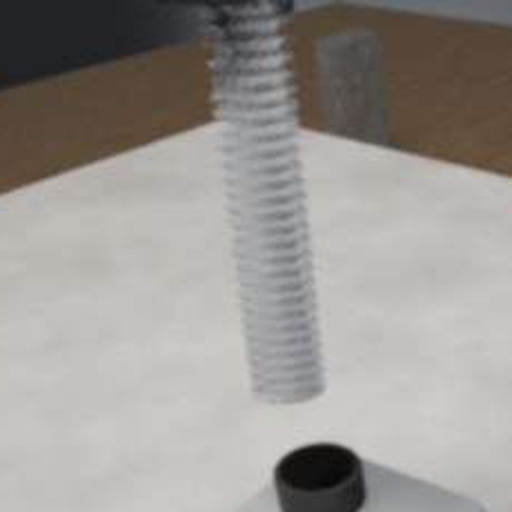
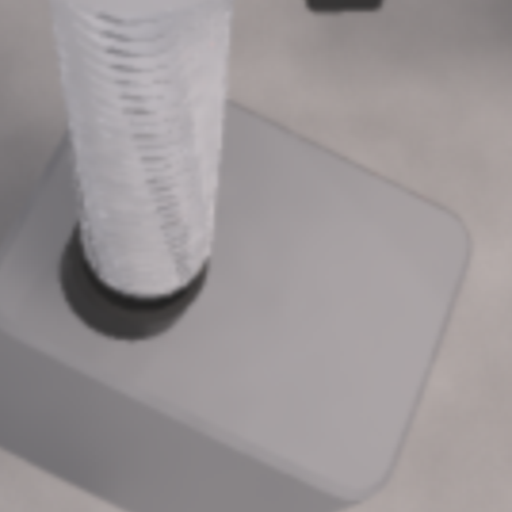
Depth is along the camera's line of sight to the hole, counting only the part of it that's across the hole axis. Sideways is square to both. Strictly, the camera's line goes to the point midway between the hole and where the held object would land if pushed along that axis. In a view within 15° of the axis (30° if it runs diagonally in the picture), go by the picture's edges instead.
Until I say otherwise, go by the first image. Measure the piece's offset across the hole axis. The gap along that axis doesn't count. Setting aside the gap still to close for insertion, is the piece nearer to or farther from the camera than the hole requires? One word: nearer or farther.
farther
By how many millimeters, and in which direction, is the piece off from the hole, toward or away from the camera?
4.2 mm away from the camera
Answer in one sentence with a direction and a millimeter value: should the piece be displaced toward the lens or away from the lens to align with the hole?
It should be displaced 4.2 mm toward the lens.
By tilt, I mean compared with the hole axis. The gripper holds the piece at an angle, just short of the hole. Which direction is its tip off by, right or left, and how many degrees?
Left, 4 degrees
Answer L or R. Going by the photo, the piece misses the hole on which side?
L
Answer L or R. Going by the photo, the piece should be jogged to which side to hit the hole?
R
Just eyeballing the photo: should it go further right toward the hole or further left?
It should go further right.
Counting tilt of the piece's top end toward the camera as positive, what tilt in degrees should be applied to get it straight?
12°
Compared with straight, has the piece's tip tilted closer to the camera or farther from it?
Closer to the camera.
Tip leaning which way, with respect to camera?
Toward the camera.
